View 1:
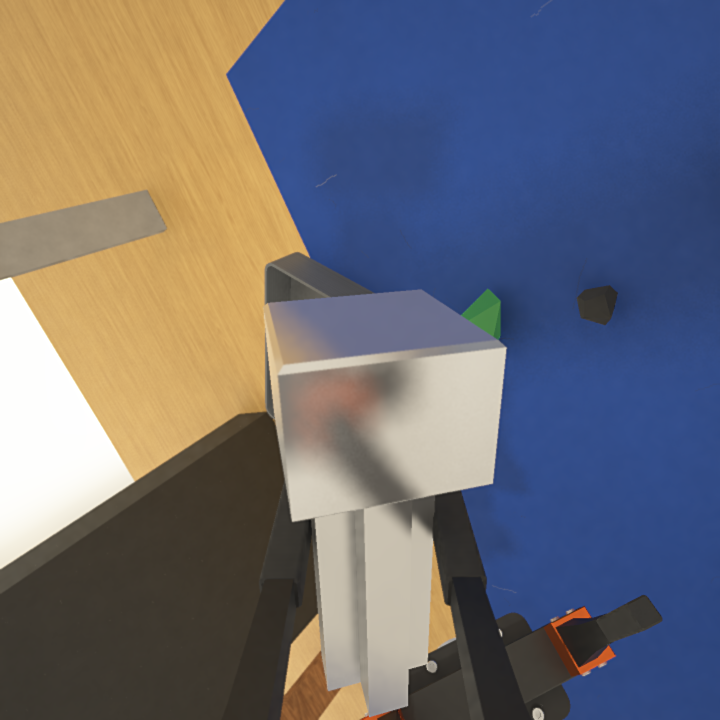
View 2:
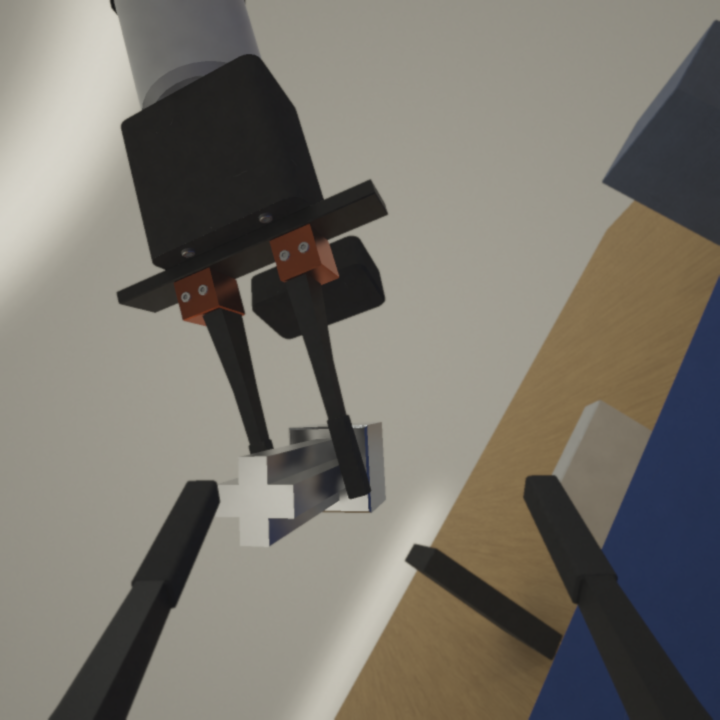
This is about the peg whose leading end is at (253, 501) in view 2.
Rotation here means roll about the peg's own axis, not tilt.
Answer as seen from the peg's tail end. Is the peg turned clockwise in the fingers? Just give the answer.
no
